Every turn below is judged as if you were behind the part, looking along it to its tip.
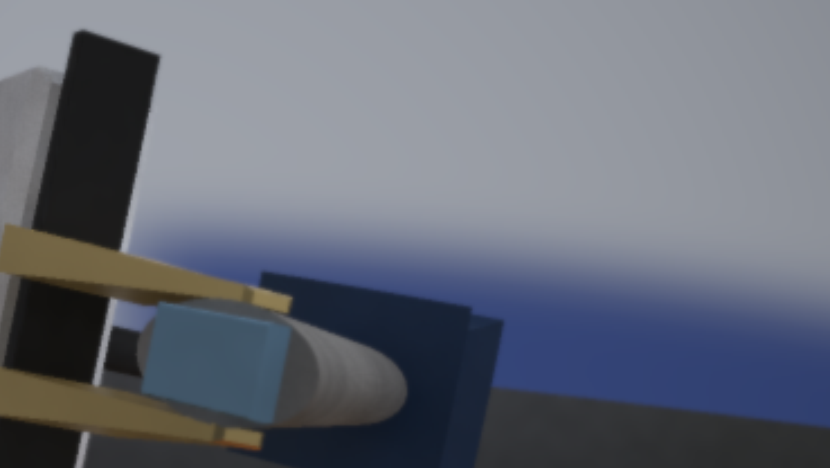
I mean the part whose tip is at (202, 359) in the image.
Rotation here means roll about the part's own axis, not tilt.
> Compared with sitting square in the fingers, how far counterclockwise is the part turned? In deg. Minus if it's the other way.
+1

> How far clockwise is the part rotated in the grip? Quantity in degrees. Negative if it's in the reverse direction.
-1

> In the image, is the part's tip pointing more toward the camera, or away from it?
Toward
